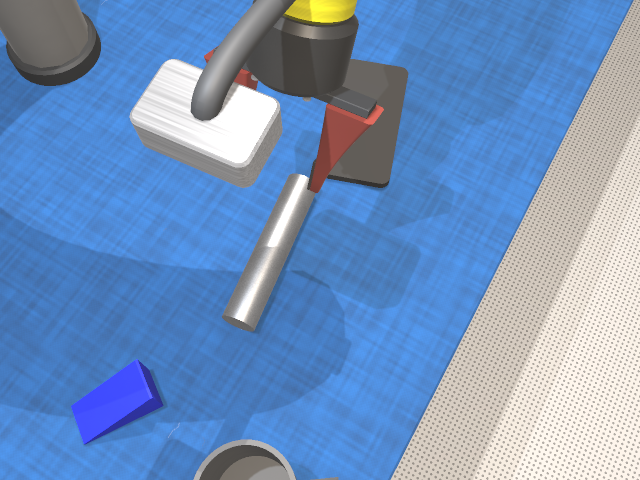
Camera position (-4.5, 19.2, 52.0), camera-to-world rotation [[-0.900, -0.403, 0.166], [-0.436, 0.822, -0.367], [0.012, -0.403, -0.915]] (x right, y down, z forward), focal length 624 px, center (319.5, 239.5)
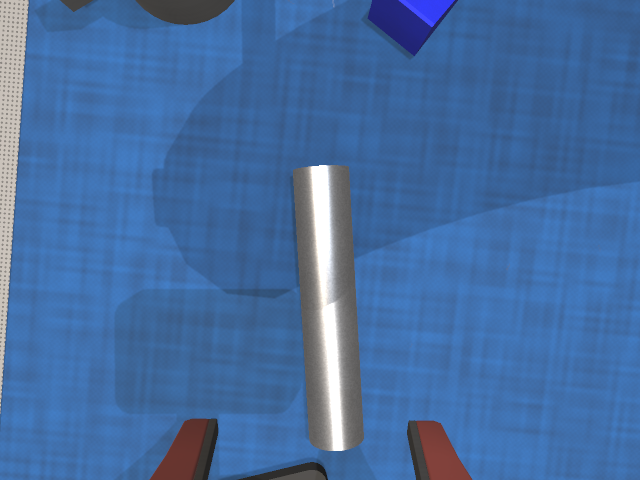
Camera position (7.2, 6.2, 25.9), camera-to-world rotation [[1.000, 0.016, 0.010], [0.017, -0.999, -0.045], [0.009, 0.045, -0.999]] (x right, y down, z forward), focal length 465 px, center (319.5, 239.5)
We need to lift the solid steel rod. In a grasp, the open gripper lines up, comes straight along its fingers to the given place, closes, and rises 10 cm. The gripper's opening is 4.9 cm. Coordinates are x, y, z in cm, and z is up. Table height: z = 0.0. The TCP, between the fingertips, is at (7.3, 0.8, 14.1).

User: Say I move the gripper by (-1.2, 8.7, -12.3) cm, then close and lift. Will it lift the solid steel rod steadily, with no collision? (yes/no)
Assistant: no

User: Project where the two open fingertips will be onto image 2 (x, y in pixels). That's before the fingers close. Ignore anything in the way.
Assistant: (245, 152) and (340, 154)

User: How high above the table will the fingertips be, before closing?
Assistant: 1.9 cm
